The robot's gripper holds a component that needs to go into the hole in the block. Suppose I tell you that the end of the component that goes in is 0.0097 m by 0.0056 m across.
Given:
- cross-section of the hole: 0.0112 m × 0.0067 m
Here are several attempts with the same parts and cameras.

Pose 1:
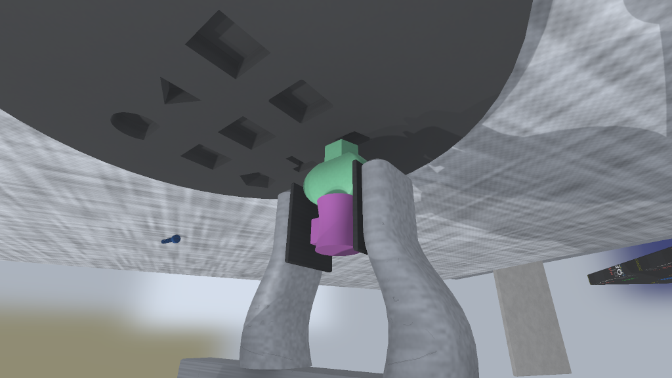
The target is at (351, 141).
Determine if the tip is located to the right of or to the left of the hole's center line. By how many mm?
3.6 mm left
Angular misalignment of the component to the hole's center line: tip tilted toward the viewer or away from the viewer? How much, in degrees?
0 deg
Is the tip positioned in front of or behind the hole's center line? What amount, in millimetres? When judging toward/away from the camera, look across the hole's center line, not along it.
1.2 mm in front
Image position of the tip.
(339, 146)
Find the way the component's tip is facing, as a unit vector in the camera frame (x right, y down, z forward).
[0.01, -0.91, 0.42]

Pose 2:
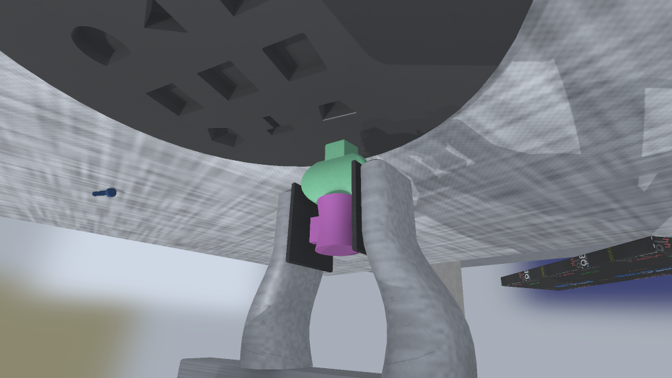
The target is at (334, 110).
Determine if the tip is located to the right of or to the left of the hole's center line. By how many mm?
2.5 mm right
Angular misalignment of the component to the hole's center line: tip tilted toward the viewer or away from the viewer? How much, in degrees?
2 deg away
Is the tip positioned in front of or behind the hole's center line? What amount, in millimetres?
1.9 mm behind
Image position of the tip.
(339, 146)
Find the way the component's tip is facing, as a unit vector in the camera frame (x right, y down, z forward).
[0.01, -0.91, 0.42]

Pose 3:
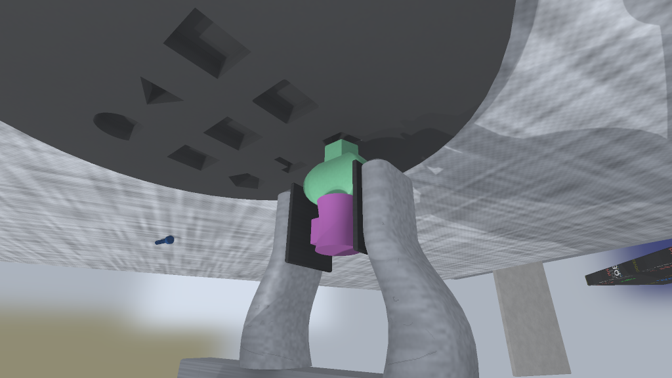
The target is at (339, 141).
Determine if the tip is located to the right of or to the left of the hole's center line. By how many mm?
0.0 mm
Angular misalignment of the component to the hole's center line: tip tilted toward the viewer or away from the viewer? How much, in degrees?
0 deg
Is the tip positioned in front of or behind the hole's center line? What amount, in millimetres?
0.0 mm
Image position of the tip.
(339, 146)
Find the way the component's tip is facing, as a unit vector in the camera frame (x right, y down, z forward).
[0.01, -0.91, 0.42]

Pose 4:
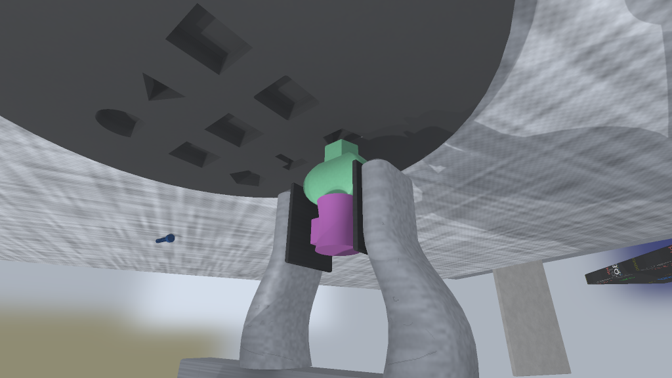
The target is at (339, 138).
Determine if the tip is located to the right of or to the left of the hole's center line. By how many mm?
0.2 mm left
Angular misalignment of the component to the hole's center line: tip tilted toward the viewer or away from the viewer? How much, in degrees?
0 deg
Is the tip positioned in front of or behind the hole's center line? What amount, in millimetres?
0.1 mm behind
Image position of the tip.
(339, 146)
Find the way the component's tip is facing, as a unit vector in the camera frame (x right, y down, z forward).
[0.01, -0.91, 0.42]

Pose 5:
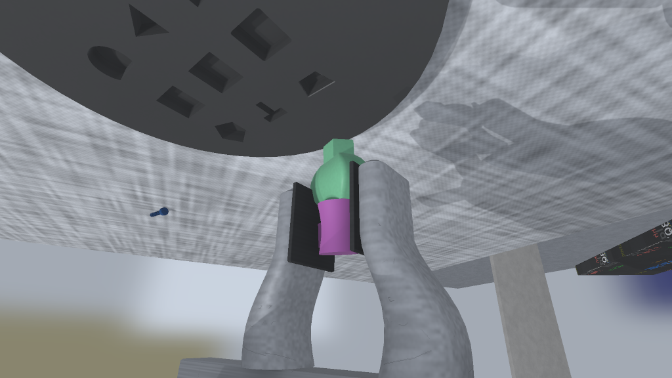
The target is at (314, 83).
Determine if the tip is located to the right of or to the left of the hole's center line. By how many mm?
7.9 mm right
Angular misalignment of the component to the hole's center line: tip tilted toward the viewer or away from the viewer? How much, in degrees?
10 deg toward
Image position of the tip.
(336, 144)
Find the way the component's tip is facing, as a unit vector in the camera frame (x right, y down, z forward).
[-0.04, -0.96, 0.28]
